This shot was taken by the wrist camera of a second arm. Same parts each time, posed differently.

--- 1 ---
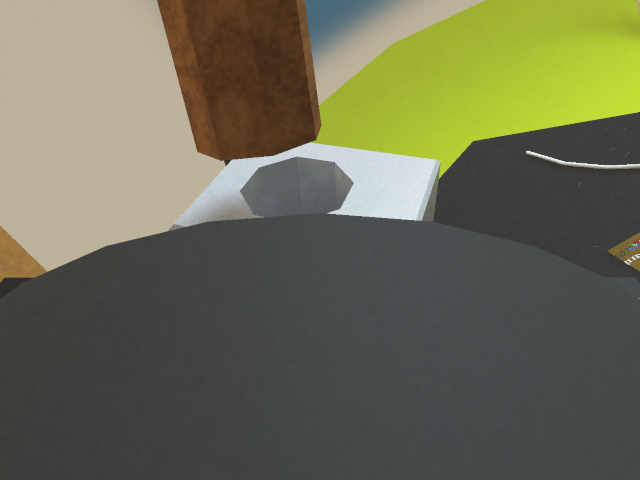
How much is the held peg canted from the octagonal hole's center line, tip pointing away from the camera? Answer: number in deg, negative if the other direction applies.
-13
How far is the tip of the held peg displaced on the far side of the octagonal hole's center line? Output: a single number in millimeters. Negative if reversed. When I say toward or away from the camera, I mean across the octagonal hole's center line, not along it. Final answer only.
-2.3
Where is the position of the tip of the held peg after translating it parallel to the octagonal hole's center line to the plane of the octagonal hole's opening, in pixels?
(270, 197)
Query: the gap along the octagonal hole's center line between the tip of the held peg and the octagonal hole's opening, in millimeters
11.5

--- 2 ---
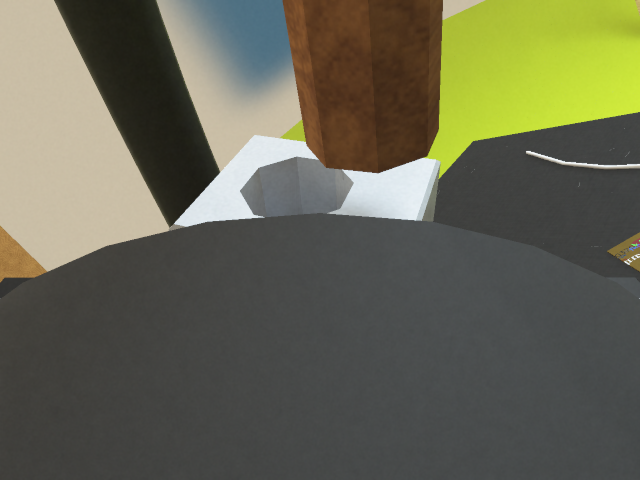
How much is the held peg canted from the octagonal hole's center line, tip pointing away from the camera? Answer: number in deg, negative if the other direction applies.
-2
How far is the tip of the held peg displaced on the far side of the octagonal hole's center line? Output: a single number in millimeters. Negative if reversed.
-5.4
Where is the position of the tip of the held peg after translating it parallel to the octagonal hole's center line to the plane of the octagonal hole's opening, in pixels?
(370, 201)
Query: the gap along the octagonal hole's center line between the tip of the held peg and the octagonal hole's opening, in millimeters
11.9

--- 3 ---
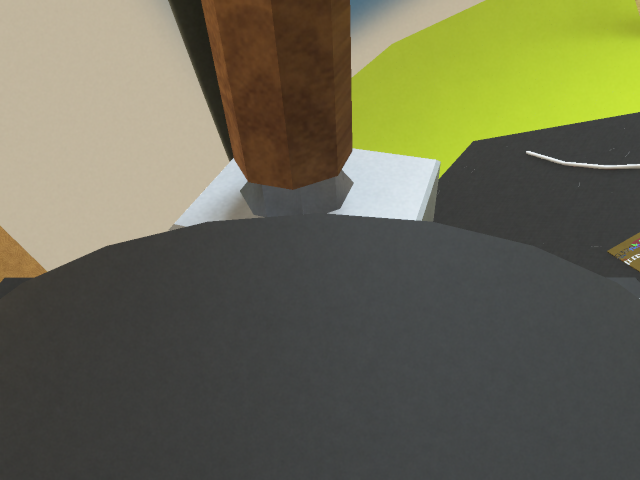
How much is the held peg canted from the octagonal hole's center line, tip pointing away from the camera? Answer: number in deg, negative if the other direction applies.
0
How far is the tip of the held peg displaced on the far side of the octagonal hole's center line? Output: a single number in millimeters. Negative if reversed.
0.0
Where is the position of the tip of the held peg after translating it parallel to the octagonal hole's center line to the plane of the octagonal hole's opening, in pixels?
(296, 186)
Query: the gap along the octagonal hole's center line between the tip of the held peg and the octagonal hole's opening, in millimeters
6.4

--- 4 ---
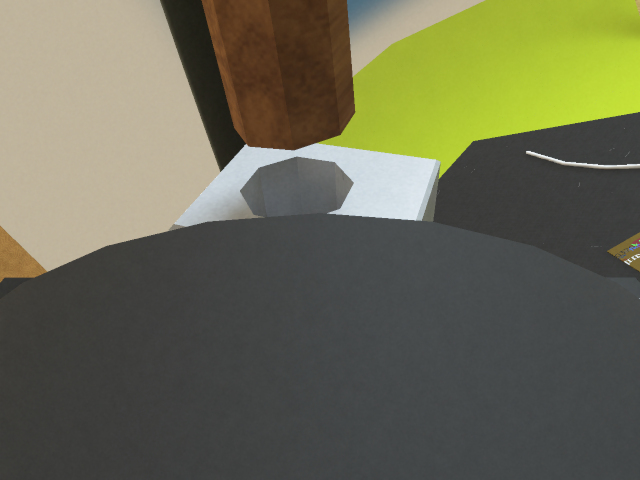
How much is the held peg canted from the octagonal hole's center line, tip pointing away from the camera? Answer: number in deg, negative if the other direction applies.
-2
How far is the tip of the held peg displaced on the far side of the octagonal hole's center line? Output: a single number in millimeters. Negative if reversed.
1.6
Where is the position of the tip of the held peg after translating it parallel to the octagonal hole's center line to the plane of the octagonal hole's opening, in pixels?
(300, 181)
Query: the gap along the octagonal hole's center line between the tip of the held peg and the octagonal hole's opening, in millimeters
11.9

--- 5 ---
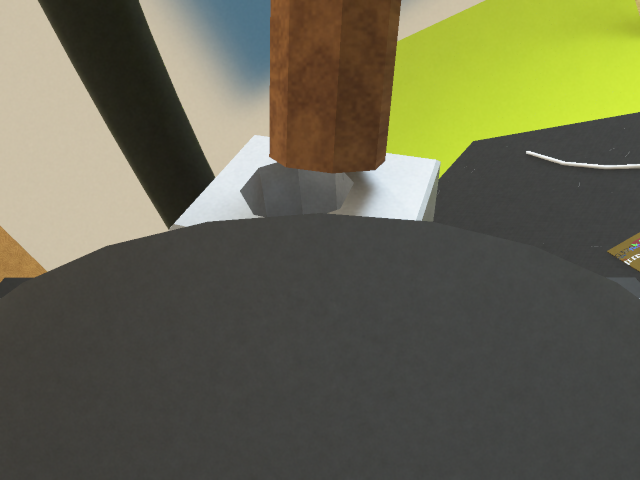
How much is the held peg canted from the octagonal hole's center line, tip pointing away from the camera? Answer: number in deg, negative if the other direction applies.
-19
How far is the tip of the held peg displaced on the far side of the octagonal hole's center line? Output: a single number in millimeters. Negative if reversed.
0.6
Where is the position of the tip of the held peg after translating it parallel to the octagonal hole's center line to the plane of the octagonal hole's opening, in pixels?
(329, 182)
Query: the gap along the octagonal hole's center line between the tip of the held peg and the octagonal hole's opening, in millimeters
4.8

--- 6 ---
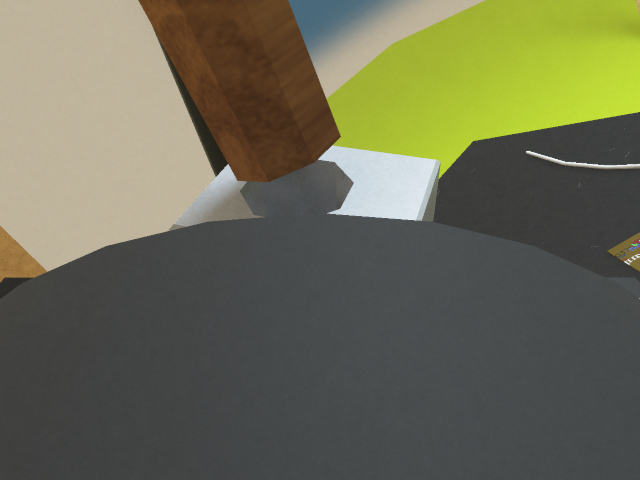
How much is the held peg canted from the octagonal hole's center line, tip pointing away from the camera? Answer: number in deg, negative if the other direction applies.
-8
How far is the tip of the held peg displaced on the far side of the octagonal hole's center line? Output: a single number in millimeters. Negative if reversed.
1.5
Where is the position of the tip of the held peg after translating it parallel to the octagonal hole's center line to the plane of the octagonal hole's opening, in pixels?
(290, 182)
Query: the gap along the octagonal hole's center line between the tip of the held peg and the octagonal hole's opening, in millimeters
6.6

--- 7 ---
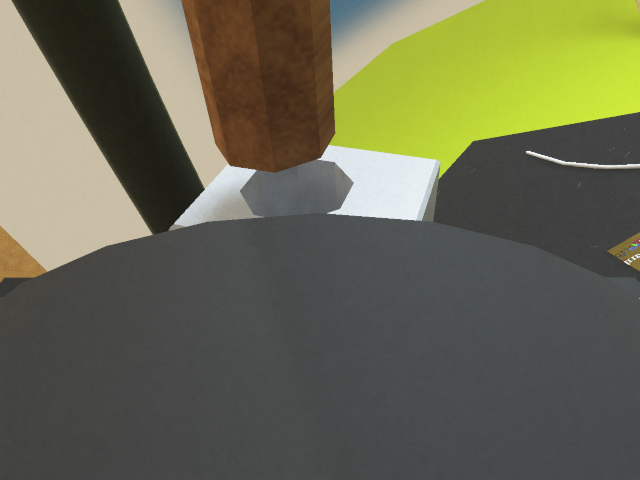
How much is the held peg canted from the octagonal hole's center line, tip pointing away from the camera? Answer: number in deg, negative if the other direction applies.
1
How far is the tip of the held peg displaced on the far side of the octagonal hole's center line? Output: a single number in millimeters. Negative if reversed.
1.2
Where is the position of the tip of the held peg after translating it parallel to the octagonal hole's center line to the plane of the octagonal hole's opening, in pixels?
(281, 184)
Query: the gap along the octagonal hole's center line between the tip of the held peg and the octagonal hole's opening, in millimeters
9.2

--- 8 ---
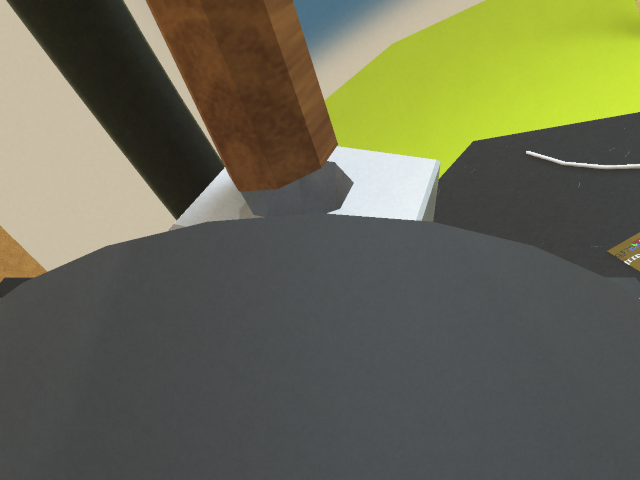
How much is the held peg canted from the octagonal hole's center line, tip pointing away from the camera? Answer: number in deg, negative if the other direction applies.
-8
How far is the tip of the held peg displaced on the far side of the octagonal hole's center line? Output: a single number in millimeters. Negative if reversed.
1.4
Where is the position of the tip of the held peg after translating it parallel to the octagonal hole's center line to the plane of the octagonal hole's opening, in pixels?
(285, 183)
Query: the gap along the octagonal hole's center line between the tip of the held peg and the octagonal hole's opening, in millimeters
4.8
